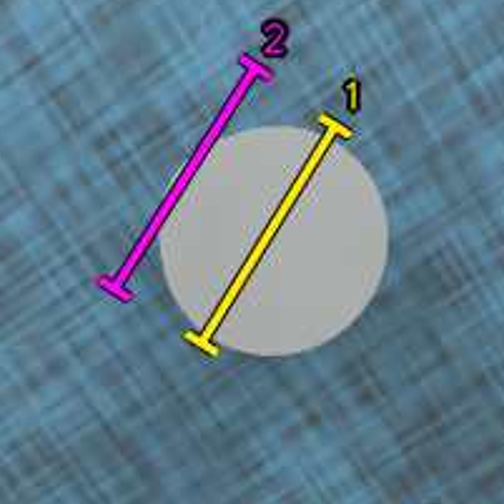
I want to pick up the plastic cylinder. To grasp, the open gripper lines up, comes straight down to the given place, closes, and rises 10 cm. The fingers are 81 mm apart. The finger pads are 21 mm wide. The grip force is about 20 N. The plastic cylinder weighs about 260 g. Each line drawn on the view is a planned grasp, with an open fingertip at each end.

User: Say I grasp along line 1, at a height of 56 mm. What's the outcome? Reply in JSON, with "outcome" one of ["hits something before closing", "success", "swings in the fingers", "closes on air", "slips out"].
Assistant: {"outcome": "success"}
